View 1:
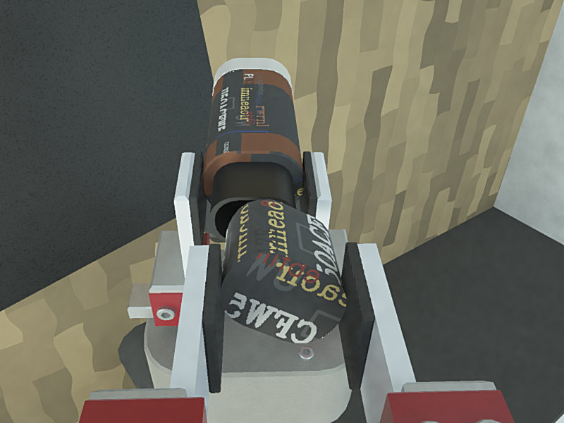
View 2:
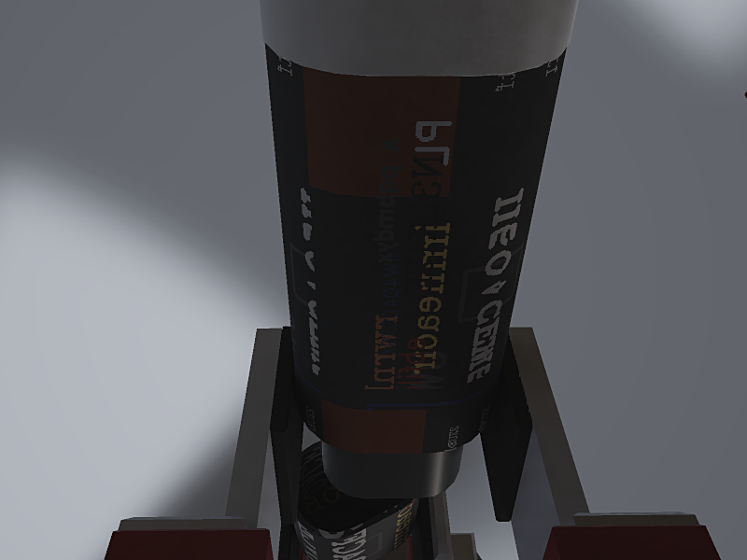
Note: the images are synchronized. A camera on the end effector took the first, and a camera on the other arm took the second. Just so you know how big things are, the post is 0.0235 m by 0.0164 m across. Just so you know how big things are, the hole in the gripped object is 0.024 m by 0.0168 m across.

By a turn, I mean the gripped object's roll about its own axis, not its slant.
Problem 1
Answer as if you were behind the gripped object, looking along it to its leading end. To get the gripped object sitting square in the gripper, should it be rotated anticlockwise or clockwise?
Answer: Anticlockwise
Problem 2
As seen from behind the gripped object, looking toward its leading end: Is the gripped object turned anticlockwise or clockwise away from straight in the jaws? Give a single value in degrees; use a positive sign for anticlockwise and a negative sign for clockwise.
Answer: -27
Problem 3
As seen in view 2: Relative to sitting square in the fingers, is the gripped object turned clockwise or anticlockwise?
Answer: Anticlockwise
